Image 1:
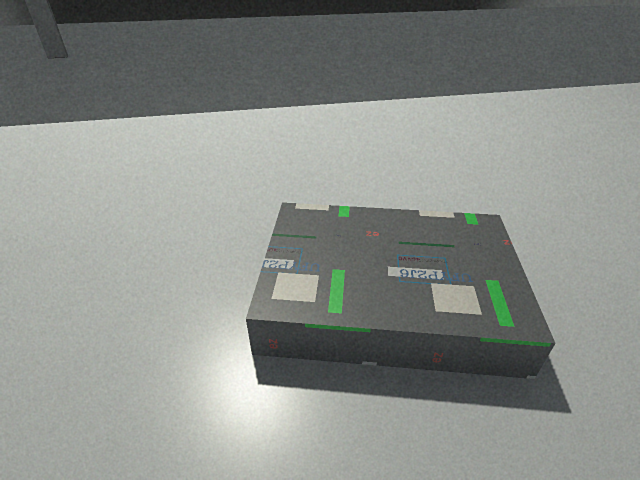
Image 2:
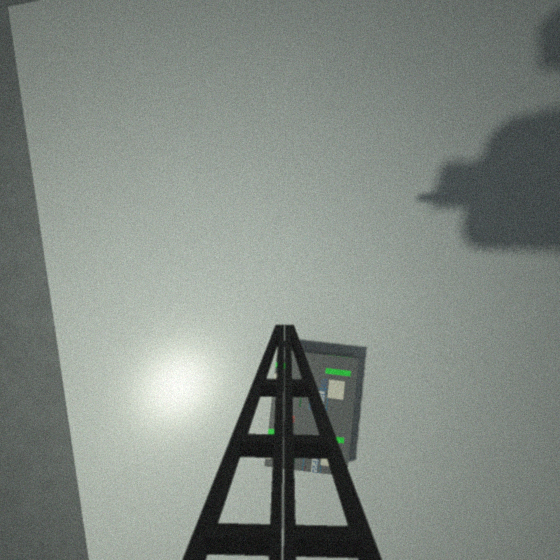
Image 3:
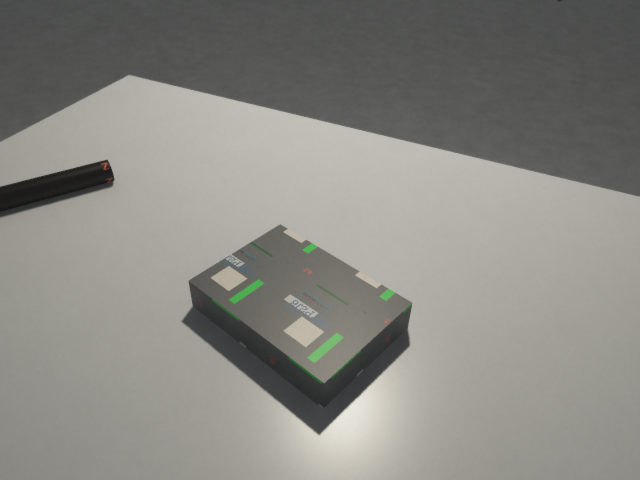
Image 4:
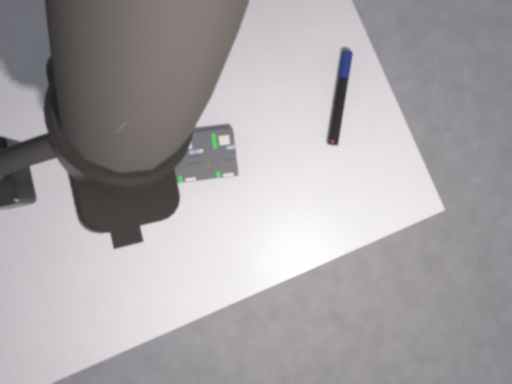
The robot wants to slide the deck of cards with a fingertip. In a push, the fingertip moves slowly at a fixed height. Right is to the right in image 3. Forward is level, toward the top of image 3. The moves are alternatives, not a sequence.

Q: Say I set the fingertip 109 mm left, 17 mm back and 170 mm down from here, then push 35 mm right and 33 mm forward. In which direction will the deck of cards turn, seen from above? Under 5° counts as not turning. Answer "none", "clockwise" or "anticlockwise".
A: anticlockwise

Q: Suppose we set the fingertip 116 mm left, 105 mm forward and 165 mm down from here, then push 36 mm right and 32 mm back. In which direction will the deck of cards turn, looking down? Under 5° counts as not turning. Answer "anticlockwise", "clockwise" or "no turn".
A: clockwise

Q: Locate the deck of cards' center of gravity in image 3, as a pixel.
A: [298, 304]
